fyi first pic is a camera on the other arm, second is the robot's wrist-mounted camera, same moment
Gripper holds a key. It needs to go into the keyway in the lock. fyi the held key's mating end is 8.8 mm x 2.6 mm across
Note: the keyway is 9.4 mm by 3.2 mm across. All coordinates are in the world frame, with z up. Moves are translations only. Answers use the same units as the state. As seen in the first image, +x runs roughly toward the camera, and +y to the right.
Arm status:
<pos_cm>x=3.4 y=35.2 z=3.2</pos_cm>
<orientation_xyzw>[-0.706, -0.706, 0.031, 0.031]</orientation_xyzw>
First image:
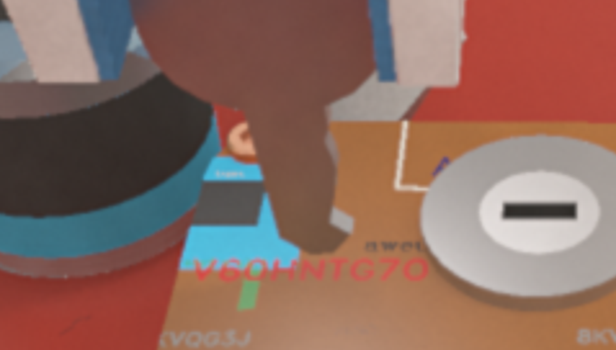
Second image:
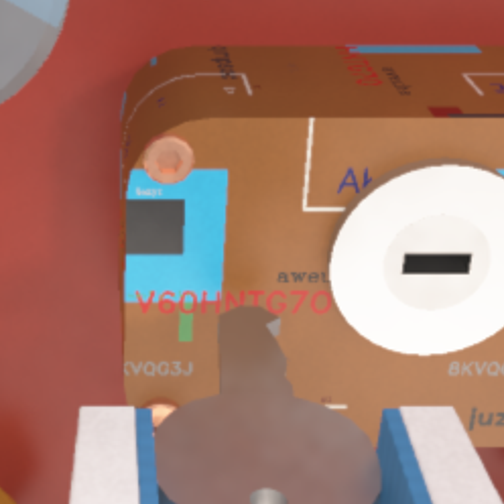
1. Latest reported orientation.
[-0.706, -0.706, 0.031, 0.031]

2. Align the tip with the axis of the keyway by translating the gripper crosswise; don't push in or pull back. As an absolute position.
x=2.7 y=37.8 z=3.2
